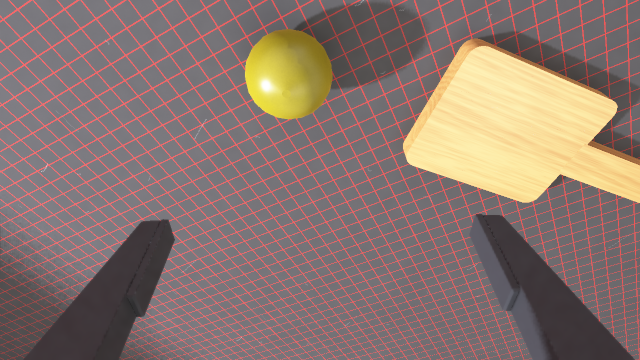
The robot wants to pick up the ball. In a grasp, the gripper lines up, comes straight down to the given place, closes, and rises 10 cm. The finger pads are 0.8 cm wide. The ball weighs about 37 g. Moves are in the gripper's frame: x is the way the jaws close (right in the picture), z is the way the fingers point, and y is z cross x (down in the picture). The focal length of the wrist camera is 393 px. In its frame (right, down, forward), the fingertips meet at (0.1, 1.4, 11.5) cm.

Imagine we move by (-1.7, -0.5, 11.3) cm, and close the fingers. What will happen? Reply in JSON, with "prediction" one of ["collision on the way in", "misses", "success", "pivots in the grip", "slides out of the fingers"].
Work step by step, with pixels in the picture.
Open fingertips: (201, 69) and (371, 66)
Their height above the table: 4.1 cm
Way in: clear.
The fingers overlap it by 0.7 cm from their tips.
They meet a corner or a slope.
That's too steep for friction to hold.
Answer: {"prediction": "slides out of the fingers"}

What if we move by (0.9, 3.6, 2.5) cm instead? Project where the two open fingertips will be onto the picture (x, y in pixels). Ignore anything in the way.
(234, 250) and (454, 246)

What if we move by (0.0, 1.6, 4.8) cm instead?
(215, 175) and (426, 171)
